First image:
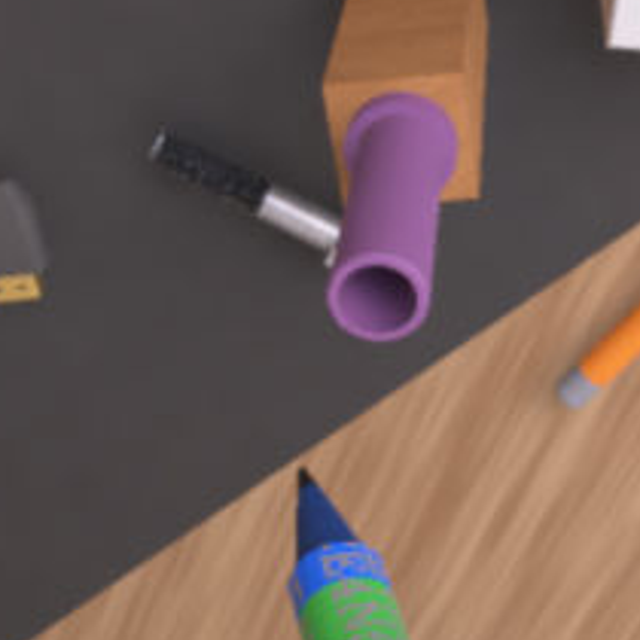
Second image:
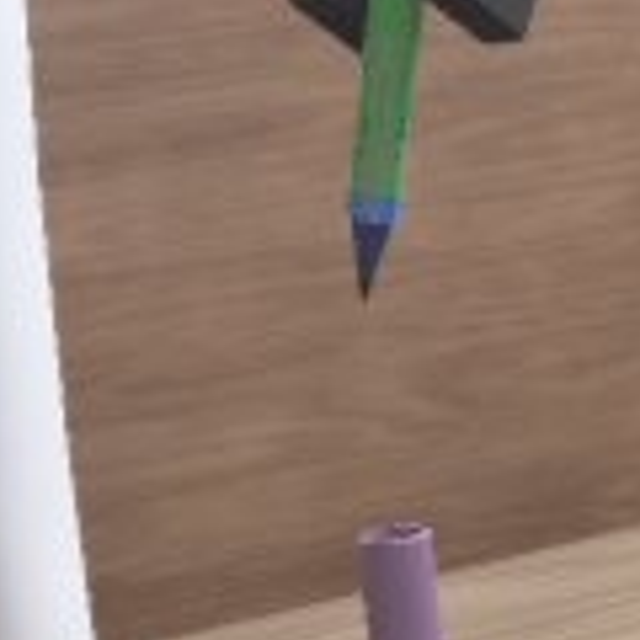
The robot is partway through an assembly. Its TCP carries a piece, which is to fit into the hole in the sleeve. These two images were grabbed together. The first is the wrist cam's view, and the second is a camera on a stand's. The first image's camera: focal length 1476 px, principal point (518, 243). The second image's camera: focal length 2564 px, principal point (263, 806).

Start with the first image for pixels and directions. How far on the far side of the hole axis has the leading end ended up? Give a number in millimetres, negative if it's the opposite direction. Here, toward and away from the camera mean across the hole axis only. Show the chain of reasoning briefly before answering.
The first image: leading end at (301, 470), hole at (377, 299)
The second image: leading end at (363, 301), hole at (393, 533)
Let g be the gap along the axis, d the offset away from the first image's camera, and s the offset to the right in the first image
s ≈ -4.9 mm
In the first image it looks 18.0 mm out along the axis: 0.54 g + 0.84 d + 0.02 s = 18.0
In the second image it looks 39.5 mm out along the axis: 0.98 g - 0.13 d - 0.15 s = 39.5
Solving: g = 39.1 mm, d = -3.6 mm
Answer: -3.6
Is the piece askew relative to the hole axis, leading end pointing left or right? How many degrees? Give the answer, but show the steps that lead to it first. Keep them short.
Leading end at (301, 470)
20 mm back along its center line: (347, 615)
If it were straight, that would be at (273, 613)
The difference has a component of 74.0 px right
At about 11.33 px/mm, that's 74.0 / 11.33 = 6.5 mm
Its rear end leans asin(6.5 / 20) = 19° that way, so its leading end points left
Answer: 19° left
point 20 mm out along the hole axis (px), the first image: (362, 393)
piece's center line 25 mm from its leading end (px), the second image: (379, 157)
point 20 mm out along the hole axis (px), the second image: (380, 418)
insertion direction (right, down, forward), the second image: [0.13, 0.95, 0.30]
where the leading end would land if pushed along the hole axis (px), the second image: (389, 527)
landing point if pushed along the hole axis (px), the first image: (342, 269)
